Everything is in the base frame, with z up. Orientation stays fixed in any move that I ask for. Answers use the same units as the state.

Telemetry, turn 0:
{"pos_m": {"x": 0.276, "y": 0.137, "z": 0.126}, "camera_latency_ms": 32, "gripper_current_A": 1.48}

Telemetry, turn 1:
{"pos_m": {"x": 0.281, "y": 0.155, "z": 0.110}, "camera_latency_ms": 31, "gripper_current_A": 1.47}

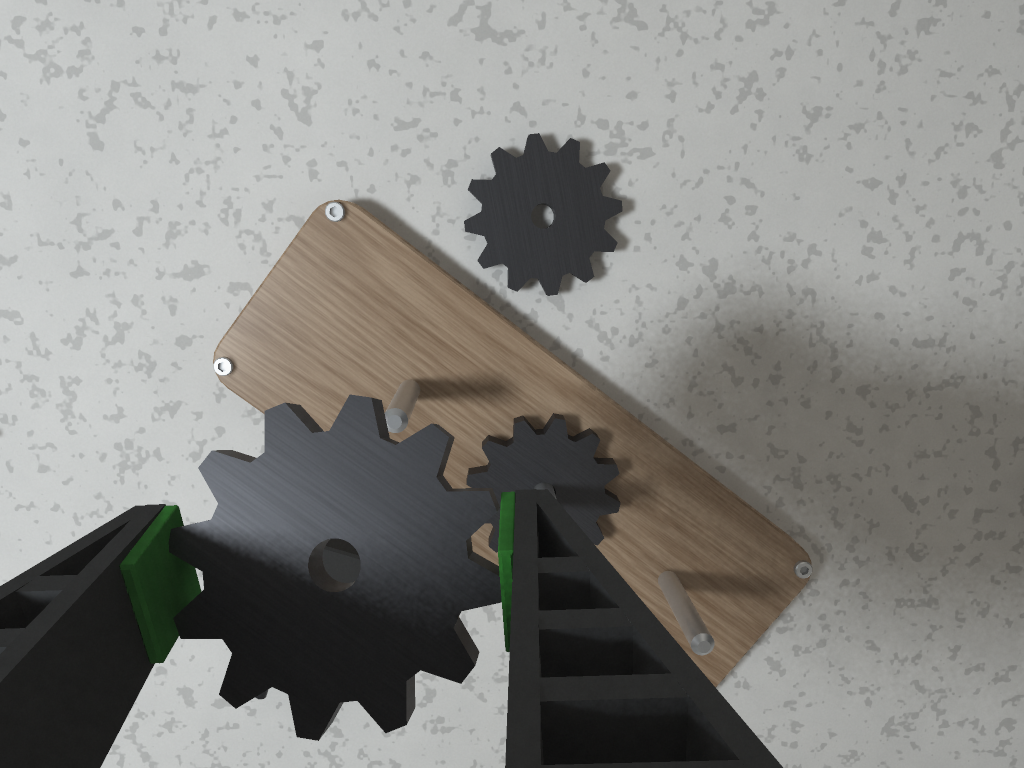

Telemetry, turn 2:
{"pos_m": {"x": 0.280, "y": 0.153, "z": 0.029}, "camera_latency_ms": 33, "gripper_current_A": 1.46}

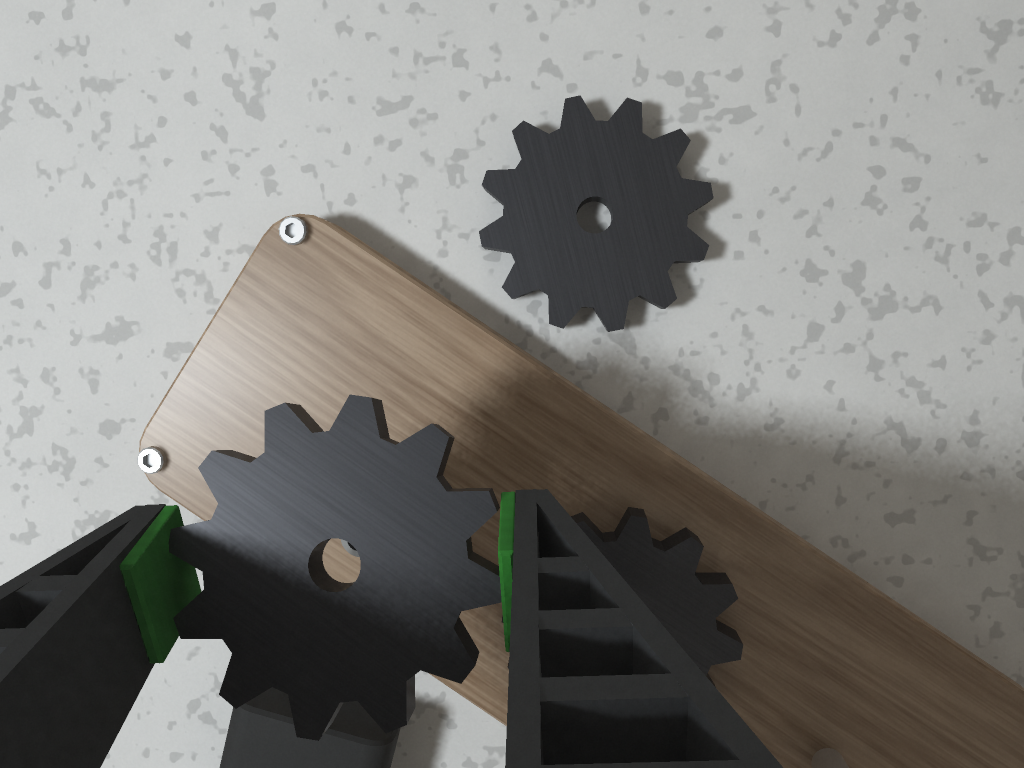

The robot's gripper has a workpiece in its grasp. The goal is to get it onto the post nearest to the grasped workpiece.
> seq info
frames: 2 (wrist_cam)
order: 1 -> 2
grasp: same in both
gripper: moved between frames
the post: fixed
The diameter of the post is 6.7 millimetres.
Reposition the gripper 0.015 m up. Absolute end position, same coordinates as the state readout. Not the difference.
{"x": 0.280, "y": 0.153, "z": 0.044}
